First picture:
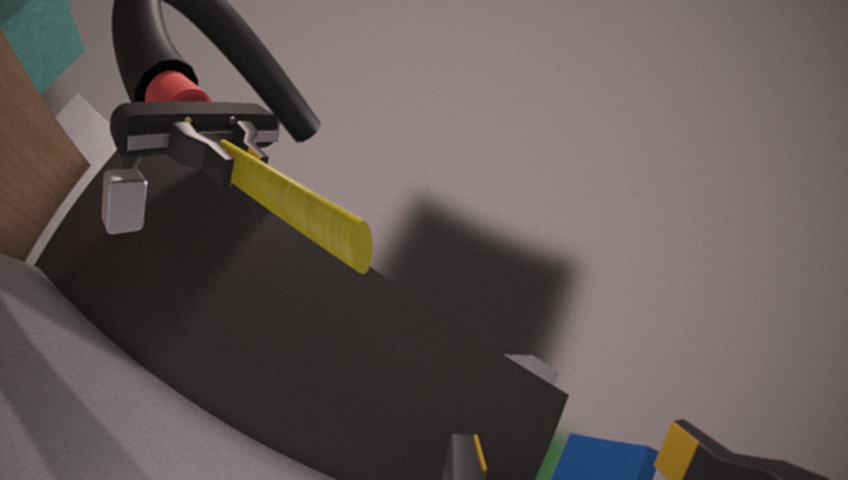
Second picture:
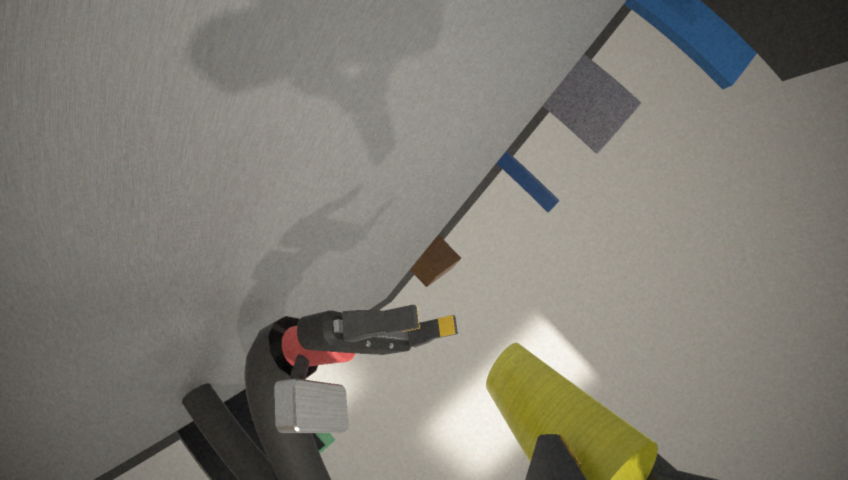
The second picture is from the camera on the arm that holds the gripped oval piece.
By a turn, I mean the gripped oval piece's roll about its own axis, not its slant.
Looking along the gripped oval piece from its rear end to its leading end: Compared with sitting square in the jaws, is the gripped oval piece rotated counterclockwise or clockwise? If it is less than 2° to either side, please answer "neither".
clockwise
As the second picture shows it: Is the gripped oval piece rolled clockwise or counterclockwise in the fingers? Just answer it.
clockwise
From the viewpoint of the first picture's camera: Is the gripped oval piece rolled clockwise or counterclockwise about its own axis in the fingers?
counterclockwise
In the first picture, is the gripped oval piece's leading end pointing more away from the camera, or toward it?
toward
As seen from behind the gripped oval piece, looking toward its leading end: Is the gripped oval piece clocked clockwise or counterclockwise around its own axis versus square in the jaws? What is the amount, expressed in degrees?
clockwise, 25°
